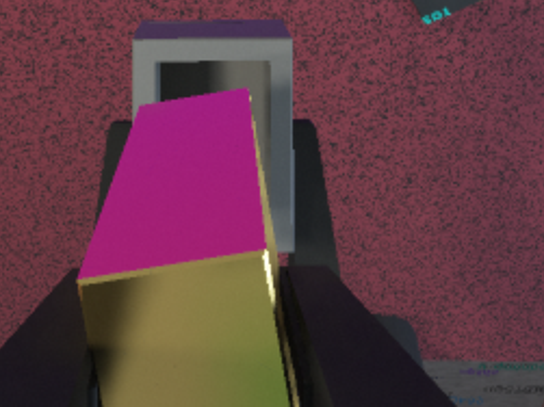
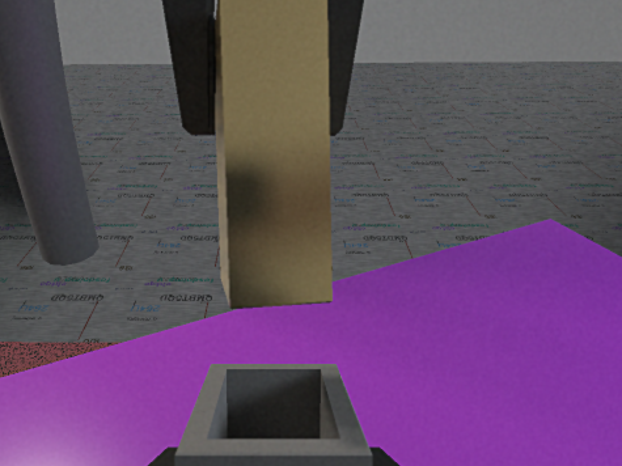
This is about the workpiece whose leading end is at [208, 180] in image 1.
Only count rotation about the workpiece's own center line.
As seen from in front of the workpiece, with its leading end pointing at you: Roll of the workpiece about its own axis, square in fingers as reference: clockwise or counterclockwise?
clockwise
